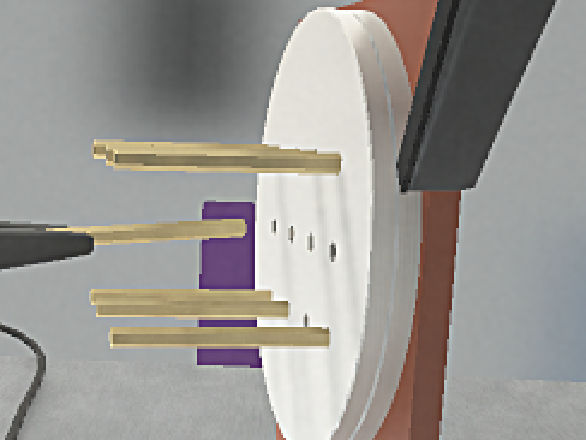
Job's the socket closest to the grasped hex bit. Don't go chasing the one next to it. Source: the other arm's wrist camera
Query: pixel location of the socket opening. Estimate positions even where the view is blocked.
(291, 234)
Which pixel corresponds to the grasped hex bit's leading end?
(243, 227)
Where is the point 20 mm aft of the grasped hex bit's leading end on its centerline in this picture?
(172, 231)
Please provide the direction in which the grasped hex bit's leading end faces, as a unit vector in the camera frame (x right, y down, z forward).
[0.93, -0.10, 0.36]
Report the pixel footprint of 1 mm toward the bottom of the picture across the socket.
3.9
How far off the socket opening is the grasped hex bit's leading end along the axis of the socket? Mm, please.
13 mm
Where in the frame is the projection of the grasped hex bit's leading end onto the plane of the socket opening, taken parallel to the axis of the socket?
(291, 228)
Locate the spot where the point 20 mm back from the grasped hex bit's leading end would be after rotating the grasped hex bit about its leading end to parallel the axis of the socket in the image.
(166, 226)
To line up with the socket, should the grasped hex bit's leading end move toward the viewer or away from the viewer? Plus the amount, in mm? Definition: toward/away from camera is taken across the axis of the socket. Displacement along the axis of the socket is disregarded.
Unclear from this view: probably between 9 mm toward and 2 mm away. A closer look or another angle would help.
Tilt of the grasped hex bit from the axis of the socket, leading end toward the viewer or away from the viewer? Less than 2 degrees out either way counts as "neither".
Away
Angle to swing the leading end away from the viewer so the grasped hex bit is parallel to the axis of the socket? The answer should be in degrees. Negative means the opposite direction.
-14.0
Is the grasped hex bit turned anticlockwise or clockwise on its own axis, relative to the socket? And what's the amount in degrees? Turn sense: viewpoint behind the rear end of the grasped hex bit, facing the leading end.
Unclear from this view: probably between 17.0 degrees clockwise and 44.0 degrees anticlockwise. A closer look or another angle would help.
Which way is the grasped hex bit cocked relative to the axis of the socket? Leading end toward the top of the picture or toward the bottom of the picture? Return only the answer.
Up
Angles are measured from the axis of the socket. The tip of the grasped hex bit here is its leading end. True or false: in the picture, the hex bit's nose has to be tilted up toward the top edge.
False
